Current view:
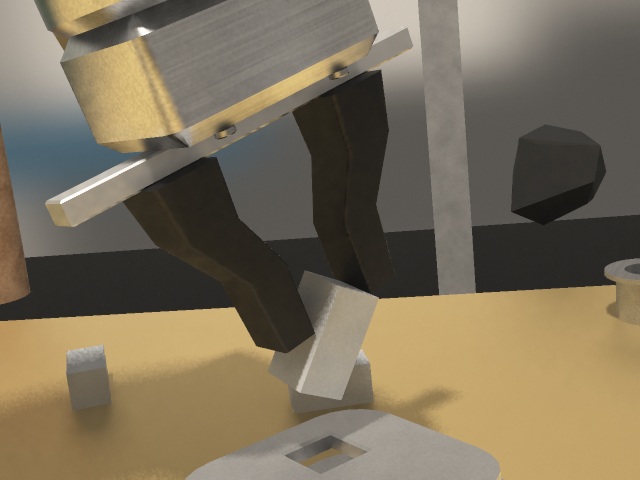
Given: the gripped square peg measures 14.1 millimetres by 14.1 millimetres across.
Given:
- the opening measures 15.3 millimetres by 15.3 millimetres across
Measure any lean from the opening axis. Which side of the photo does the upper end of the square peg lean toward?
The right.

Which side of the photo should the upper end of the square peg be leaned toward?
The left.

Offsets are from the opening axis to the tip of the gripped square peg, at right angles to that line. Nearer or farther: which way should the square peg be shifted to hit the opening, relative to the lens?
Nearer

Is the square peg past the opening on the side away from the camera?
Yes

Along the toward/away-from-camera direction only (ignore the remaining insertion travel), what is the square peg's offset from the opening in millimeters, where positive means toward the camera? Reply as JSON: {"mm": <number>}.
{"mm": -5.7}

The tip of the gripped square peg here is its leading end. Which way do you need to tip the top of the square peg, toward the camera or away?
toward

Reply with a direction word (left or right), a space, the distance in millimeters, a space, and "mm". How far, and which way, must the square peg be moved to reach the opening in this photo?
right 3.6 mm
